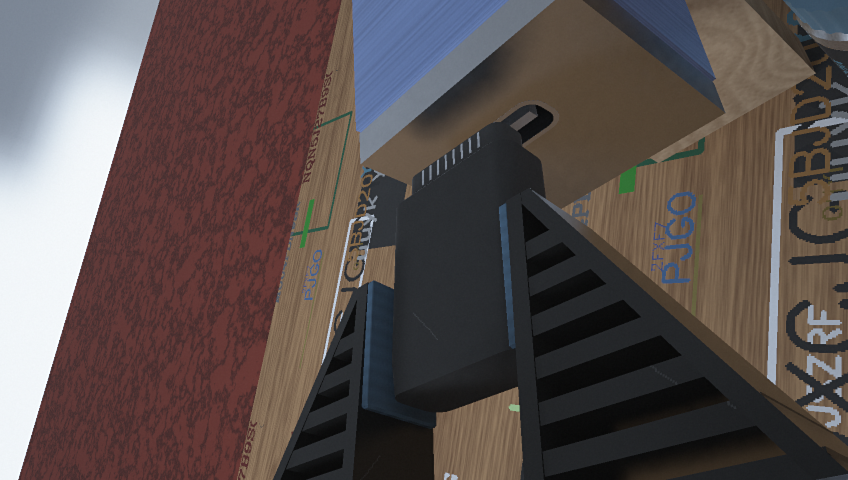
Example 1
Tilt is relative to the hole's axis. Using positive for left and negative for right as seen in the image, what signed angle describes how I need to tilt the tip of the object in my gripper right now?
4°
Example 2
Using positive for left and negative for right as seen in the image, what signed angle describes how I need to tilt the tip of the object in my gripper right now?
4°
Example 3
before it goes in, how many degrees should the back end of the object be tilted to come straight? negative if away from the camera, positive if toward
-4°
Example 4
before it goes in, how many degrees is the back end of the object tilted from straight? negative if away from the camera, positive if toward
+4°
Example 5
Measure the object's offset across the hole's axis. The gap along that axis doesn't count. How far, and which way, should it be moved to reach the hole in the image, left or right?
6.8 mm right
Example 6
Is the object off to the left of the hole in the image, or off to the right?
It's off to the left.
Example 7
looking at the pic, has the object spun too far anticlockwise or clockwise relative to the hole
clockwise
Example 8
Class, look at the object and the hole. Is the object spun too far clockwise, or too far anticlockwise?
clockwise
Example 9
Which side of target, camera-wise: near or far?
Near.
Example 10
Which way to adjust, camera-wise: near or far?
Far.
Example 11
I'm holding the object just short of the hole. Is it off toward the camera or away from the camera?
It's off toward the camera.
